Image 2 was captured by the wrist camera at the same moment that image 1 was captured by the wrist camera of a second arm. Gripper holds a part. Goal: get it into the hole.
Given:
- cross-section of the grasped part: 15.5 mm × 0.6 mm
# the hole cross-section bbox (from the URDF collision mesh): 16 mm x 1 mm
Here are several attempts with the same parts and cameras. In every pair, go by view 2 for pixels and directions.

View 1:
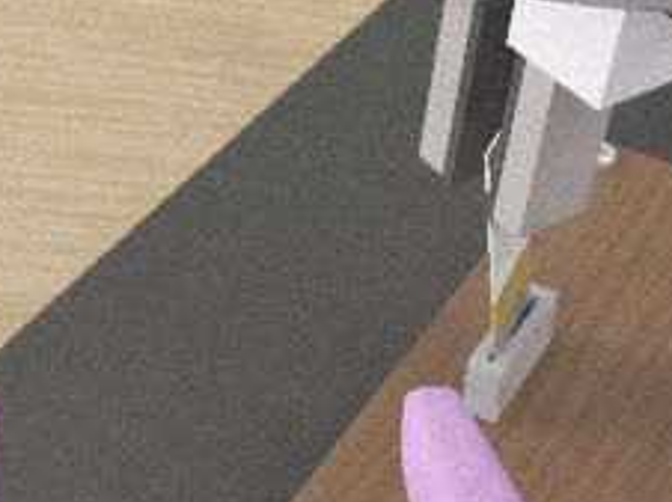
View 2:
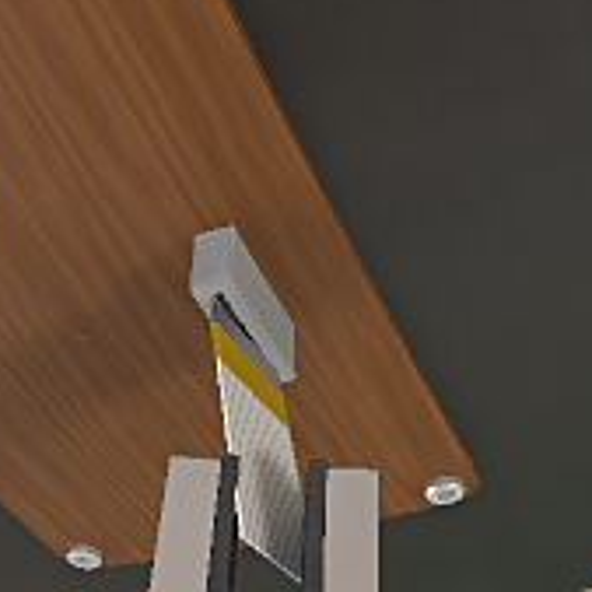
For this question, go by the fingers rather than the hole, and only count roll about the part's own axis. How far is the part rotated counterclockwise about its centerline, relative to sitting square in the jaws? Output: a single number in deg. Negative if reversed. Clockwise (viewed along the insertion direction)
30.9
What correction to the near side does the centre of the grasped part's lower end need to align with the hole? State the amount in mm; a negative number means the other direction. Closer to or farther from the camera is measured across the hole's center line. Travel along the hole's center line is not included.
-0.2
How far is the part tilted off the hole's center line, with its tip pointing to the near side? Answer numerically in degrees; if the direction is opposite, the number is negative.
-3.8
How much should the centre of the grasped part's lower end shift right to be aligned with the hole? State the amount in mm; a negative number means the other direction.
0.0
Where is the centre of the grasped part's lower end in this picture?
(244, 337)
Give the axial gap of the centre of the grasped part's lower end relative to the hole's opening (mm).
0.2 mm

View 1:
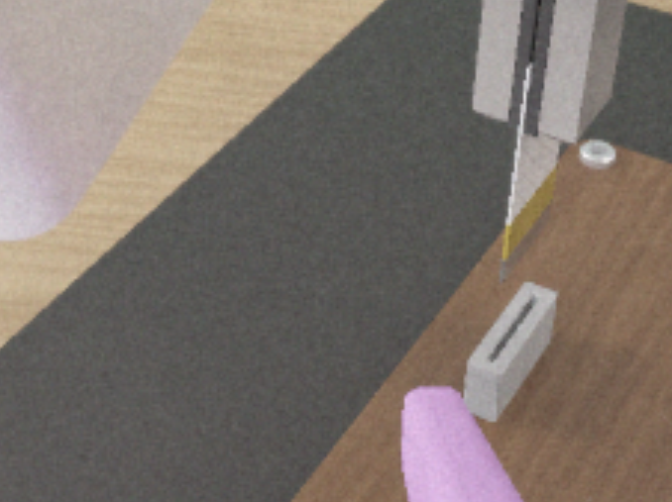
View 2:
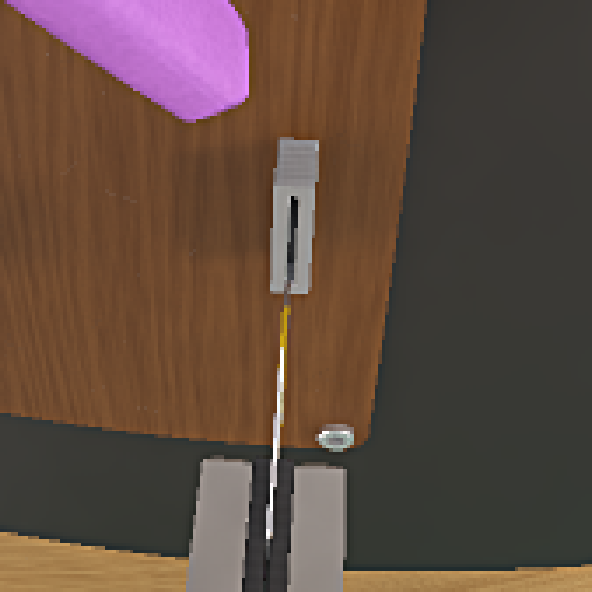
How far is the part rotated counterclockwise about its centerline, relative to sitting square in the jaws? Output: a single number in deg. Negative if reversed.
0.0
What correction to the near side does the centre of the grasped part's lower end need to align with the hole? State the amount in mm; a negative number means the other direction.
0.0
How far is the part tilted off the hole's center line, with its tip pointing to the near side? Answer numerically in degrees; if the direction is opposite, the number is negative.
0.0
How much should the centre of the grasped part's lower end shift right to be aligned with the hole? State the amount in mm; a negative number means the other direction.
0.0
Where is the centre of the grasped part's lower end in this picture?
(285, 324)
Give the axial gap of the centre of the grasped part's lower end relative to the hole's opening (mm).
13.9 mm

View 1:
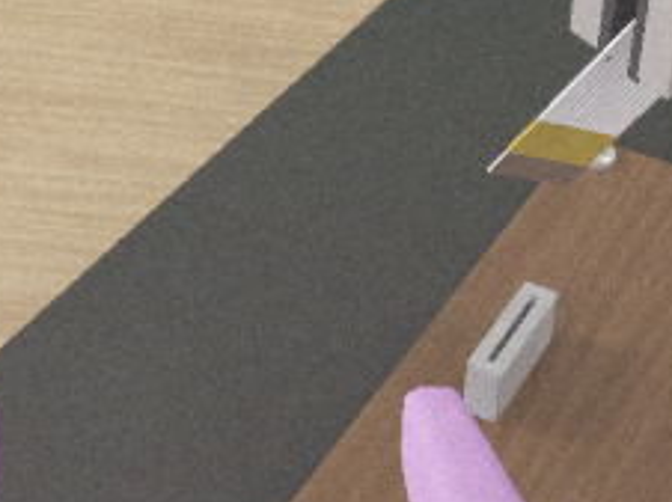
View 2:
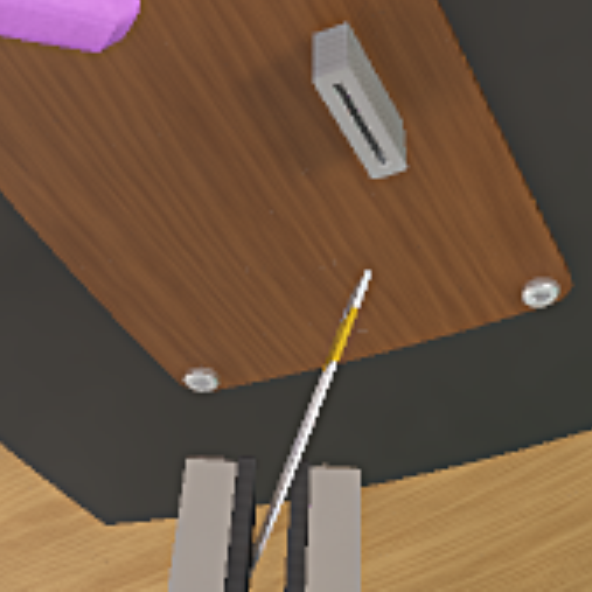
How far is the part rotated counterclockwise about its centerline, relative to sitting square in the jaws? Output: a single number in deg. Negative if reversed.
-2.8
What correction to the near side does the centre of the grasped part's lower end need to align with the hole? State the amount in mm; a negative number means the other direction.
-2.4
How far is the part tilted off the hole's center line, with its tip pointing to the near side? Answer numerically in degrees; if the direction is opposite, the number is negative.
25.4
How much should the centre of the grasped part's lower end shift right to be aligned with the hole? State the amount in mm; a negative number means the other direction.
0.9
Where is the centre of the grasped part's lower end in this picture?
(360, 284)
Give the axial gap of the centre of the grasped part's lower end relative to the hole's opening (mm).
28.1 mm

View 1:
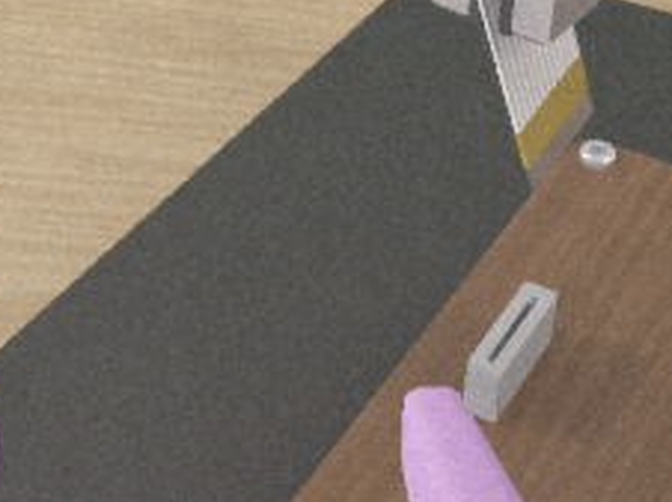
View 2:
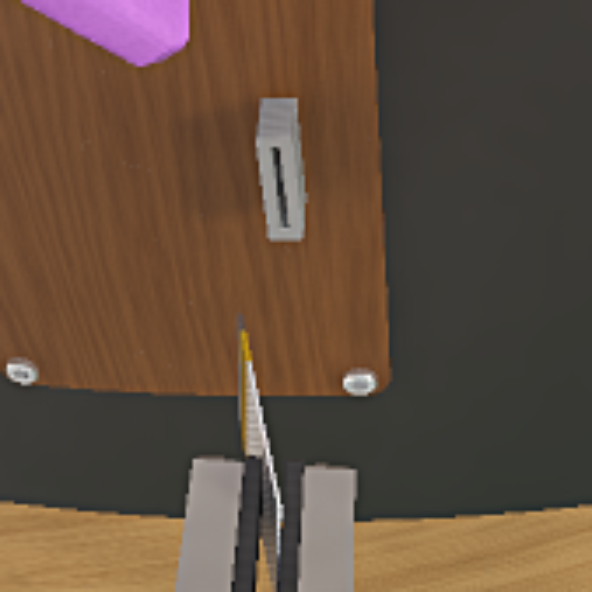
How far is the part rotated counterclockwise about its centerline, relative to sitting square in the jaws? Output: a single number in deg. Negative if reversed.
1.5
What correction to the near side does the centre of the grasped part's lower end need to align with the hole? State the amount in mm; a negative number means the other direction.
1.1
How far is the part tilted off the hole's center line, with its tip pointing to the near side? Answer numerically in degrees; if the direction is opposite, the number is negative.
-16.4
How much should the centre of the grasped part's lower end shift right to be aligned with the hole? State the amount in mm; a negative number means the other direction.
2.8
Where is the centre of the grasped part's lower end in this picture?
(239, 364)
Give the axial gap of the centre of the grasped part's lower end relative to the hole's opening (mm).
31.8 mm
